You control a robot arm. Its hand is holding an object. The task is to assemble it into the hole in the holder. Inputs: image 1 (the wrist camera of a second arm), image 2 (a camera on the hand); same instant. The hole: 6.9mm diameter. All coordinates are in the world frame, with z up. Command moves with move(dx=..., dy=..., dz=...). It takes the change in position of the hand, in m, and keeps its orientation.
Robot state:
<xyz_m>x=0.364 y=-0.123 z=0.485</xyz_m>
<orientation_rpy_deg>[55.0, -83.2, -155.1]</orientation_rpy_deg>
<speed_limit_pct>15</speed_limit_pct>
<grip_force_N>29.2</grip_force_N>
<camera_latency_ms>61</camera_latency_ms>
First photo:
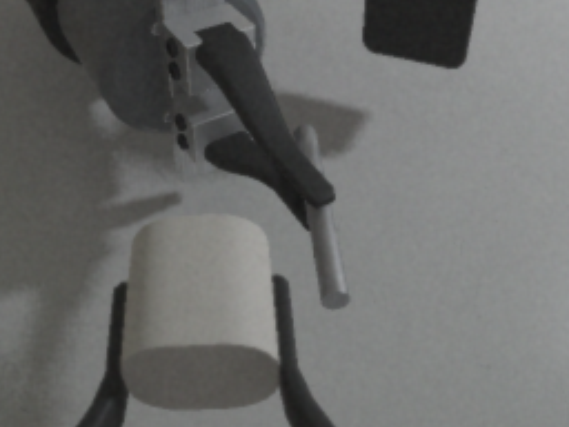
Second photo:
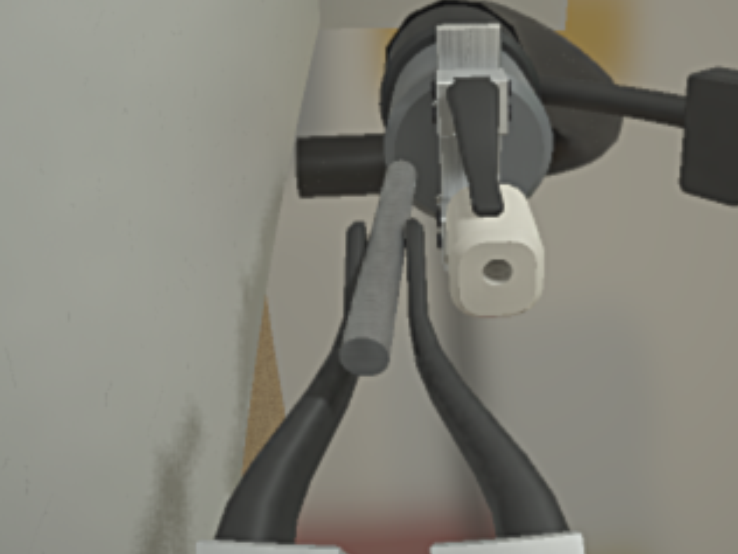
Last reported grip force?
29.2 N
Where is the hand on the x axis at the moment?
0.364
